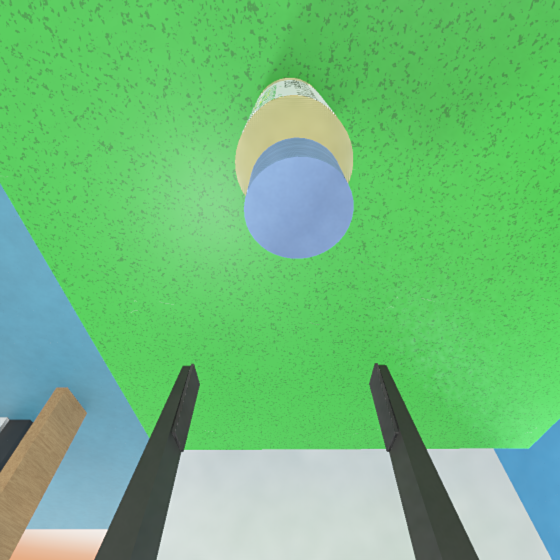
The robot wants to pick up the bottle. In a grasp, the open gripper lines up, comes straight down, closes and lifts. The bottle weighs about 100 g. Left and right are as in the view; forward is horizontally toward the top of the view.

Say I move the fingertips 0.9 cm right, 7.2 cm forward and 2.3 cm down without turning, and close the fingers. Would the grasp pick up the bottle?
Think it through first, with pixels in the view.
Open fingertips: (202, 167) and (424, 164)
Their height above the table: 10.0 cm
Way in: clear.
The fingers overlap it by 2.3 cm from their tips.
Width at the pads: 3.0 cm
Once gripped, the pads press on it about 10° from head-on.
Weight: about 100 g
Center of mass: (291, 144), 0.5 cm horizontally from the middle of where it's gripped
The pads can hold that.
Answer: Yes.

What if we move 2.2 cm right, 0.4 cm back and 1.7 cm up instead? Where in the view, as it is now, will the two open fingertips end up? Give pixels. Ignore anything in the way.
(249, 419) and (442, 419)

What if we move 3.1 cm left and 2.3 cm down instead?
(139, 330) and (290, 329)

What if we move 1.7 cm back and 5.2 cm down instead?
(222, 312) and (344, 311)

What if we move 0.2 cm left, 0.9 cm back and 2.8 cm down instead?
(208, 334) and (349, 334)
